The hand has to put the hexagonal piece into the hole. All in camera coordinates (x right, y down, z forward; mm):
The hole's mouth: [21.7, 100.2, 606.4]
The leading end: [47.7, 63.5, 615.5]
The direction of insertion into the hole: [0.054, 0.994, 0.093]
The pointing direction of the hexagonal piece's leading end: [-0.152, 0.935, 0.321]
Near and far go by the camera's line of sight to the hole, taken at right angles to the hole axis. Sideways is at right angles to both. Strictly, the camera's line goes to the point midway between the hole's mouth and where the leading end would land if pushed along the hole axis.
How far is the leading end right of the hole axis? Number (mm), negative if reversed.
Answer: 27
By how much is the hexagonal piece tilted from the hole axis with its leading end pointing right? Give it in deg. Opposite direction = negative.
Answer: -12
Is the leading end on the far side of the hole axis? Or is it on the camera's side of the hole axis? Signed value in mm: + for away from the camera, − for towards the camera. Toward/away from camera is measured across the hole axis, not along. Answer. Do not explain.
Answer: 14
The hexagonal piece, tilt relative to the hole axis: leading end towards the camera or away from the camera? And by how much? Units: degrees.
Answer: 13 degrees away
